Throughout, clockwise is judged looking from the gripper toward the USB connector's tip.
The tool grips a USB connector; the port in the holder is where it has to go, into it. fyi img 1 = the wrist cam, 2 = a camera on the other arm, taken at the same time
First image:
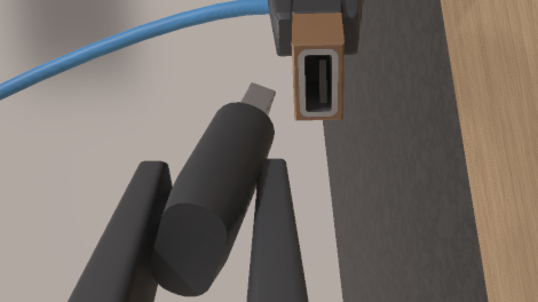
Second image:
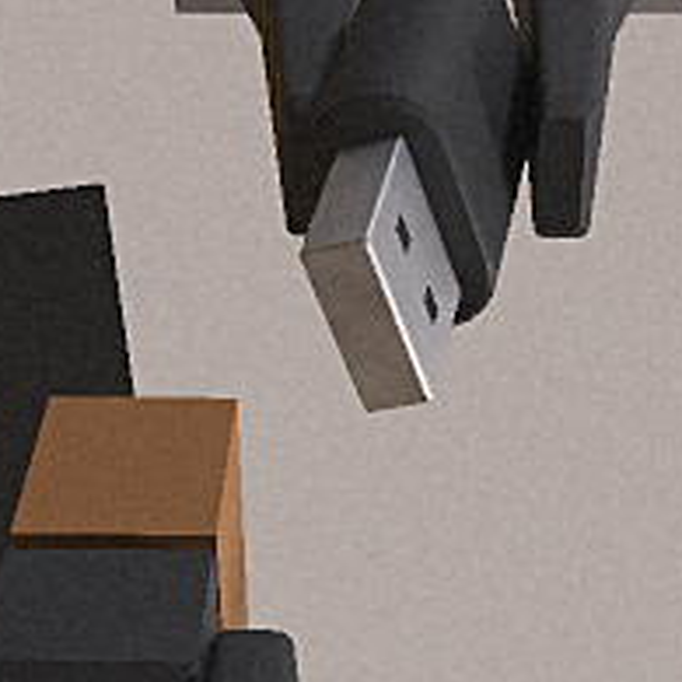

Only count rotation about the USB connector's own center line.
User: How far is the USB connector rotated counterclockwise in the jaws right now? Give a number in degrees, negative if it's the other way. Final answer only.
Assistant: -20

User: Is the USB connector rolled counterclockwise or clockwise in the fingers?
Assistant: clockwise
